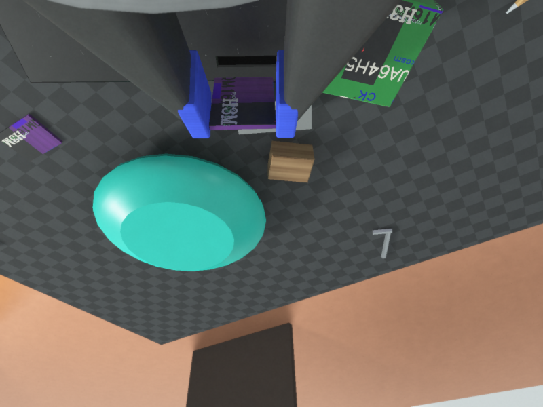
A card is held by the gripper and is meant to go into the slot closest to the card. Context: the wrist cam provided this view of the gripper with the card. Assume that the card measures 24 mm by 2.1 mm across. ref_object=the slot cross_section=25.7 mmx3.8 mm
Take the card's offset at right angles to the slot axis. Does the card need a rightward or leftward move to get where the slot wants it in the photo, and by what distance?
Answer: Rightward, 0.9 mm

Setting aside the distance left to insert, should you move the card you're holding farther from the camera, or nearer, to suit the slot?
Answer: Nearer

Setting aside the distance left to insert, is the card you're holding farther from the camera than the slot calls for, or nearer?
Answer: Farther

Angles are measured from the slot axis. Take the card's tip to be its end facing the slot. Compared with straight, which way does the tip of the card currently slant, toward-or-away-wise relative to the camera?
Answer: Toward the camera

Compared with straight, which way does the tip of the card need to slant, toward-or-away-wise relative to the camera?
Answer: Away from the camera
